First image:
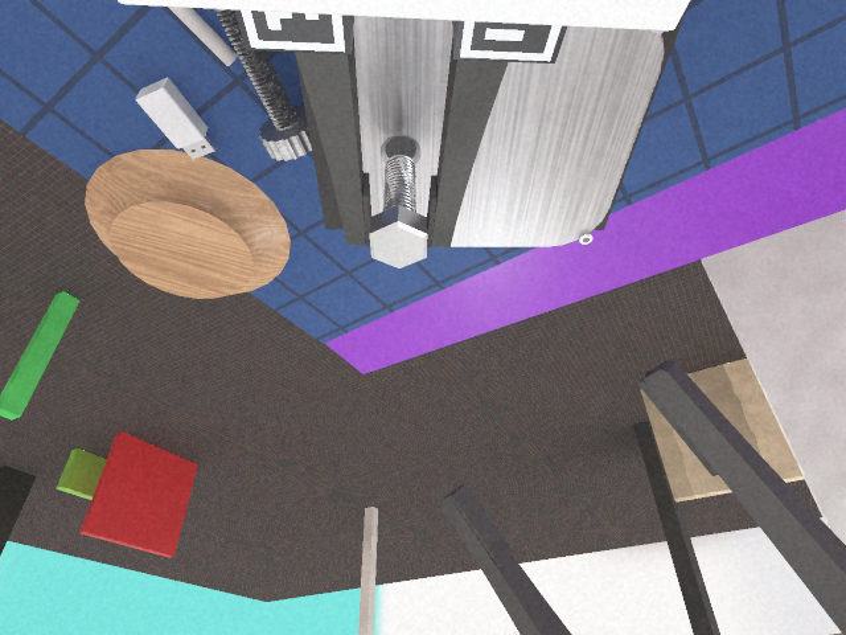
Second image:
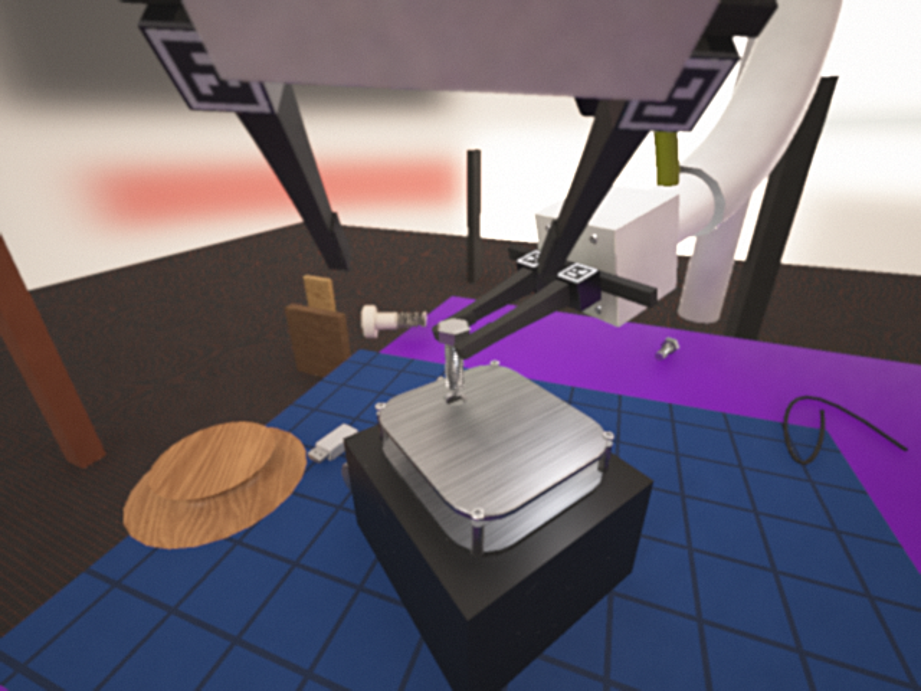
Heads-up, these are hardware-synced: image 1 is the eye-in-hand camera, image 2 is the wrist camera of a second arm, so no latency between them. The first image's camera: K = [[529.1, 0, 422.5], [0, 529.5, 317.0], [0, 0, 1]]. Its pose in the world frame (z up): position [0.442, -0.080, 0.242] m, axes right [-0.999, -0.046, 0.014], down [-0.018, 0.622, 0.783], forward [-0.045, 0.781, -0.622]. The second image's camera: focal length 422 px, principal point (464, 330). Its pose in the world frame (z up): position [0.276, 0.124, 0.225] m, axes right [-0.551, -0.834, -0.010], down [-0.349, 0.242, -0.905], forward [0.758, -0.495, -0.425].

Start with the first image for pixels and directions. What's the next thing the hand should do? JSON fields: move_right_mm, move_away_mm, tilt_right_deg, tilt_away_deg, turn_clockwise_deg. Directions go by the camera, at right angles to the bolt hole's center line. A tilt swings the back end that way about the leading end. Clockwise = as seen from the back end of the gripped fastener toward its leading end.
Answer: {"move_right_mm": 0.0, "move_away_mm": 0.0, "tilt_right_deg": 0, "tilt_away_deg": 0, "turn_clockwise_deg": 0}
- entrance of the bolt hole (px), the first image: (400, 152)
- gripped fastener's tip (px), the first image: (400, 167)
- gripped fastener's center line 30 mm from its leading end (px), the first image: (399, 231)
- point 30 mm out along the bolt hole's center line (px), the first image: (399, 213)
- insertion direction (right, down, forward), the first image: [-0.01, -0.78, 0.62]
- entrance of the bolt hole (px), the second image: (455, 398)
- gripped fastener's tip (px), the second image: (454, 386)
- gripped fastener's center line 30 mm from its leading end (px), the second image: (453, 336)
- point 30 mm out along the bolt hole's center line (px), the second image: (454, 350)
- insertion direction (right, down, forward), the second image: [0.01, 0.91, 0.42]
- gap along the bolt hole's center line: 8 mm
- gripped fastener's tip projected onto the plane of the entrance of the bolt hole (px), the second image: (455, 398)
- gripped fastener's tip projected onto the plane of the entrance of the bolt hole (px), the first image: (400, 152)
